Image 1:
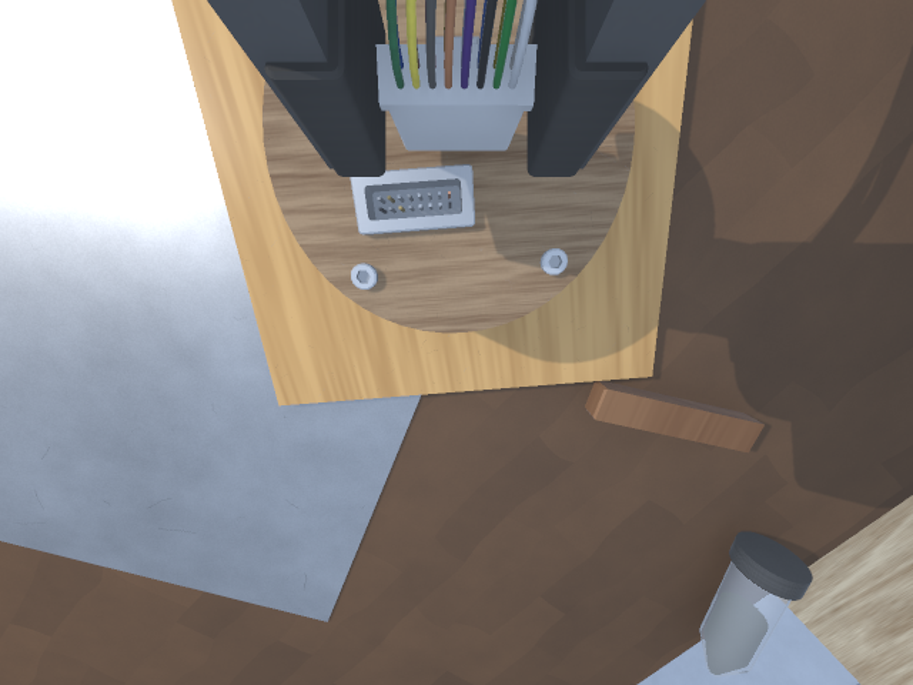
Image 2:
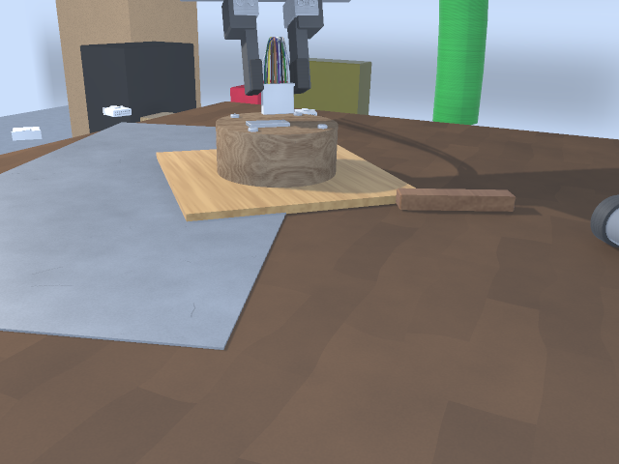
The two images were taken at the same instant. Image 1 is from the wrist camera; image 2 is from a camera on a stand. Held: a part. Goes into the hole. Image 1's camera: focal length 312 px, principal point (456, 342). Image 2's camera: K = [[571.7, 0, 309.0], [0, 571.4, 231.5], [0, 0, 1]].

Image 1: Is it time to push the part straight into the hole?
Not yet. Tilt the part's top 2° toward the bottom of the picture, pivoting on its lower end. Twist it 4° counterclockwise, as seen from its top. Move the part 10 mm left and 13 mm toward the bottom of the picture. Then slide it straight in.
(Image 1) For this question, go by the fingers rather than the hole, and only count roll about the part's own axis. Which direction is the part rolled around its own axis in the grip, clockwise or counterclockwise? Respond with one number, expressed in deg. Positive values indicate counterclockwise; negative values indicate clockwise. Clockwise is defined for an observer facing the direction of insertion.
0
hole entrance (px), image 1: (413, 199)
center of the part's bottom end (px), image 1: (456, 132)
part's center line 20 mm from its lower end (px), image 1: (456, 80)
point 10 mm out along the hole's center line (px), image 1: (408, 192)
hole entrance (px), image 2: (267, 121)
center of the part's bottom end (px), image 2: (277, 113)
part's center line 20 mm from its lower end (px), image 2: (277, 85)
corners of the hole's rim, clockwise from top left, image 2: (250, 121), (281, 120), (285, 122), (253, 123)
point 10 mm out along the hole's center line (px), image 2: (267, 107)
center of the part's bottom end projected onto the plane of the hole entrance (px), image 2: (277, 118)
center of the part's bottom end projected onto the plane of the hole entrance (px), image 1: (456, 137)
